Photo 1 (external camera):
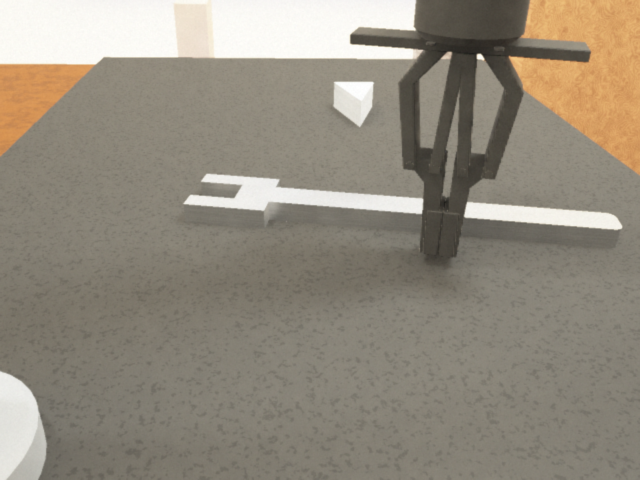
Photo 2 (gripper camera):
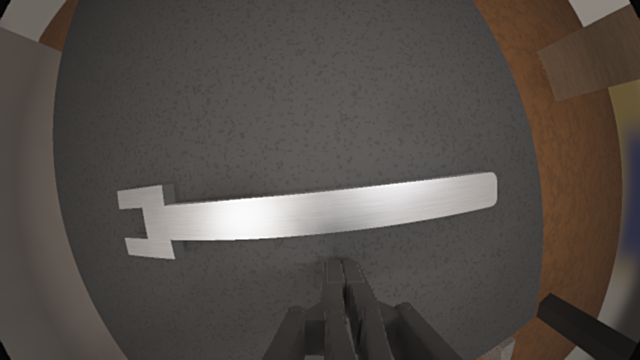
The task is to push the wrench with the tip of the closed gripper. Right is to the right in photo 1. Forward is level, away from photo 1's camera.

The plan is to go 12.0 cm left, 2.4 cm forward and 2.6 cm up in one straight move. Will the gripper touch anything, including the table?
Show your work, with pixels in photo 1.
Path of the gripper's tip: (439, 246) to (252, 190)
Height above the table: 0.8 cm to 3.4 cm
Nothing is in the way.
Answer: No
